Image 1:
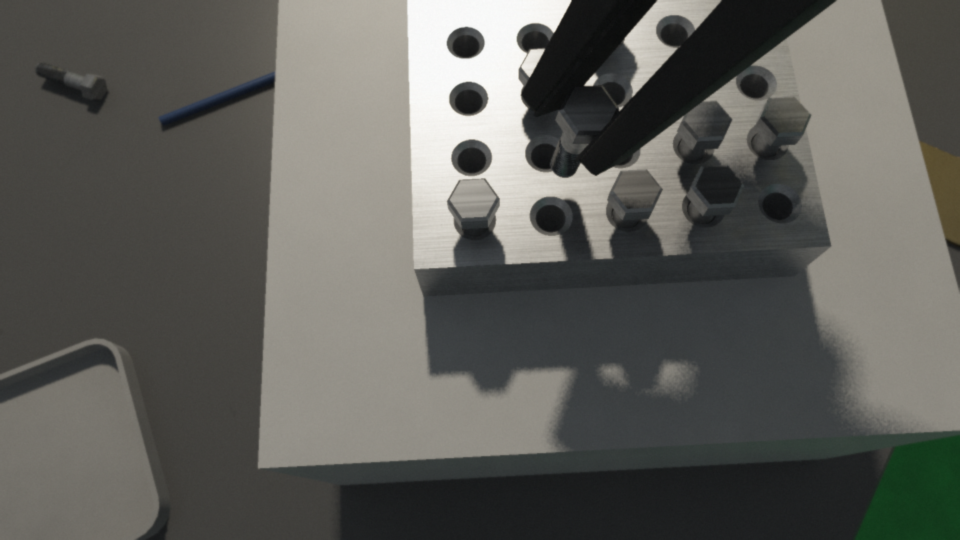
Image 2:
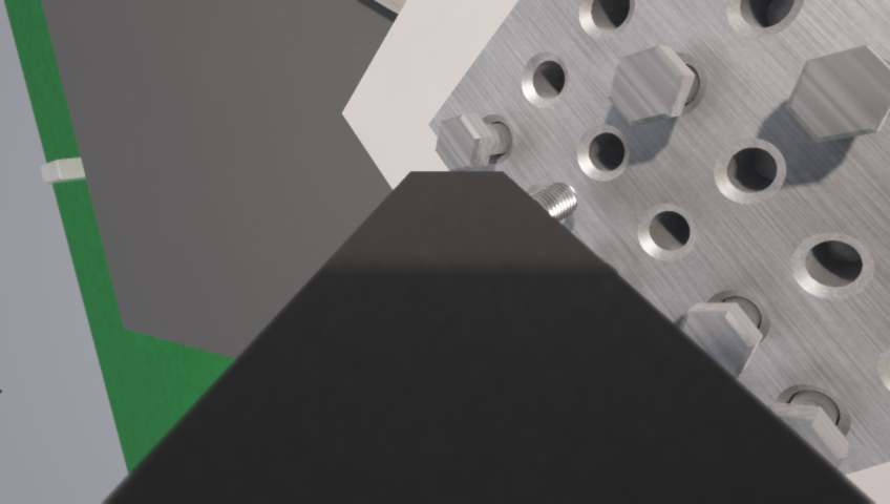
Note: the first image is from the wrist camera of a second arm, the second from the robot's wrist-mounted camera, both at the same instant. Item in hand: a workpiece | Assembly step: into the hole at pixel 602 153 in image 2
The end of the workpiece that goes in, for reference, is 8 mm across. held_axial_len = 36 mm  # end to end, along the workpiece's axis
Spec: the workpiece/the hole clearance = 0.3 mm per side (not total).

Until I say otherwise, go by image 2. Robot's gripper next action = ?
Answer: Tilt the workpiece's tail end 6° toward the top of the picture and 3° to the near side, pivoting on its tip. Shift the workpiece 7.4 mm toward the top of the picture and 6.4 mm to the near side. Then push it straight in.
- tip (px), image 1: (564, 165)
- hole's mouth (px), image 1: (545, 153)
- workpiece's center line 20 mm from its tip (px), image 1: (577, 136)
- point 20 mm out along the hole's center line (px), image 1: (550, 119)
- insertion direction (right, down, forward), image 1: [0.02, 0.32, 0.95]
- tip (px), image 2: (562, 198)
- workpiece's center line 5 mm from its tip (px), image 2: (550, 205)
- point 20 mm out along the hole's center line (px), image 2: (555, 163)
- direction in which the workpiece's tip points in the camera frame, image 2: [0.67, -0.34, 0.67]
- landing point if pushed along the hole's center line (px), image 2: (584, 192)
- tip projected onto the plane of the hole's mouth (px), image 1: (561, 180)
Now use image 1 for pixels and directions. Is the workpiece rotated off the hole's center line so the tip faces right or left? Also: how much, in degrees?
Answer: 5° left
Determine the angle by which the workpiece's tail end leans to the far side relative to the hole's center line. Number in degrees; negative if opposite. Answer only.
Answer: -5
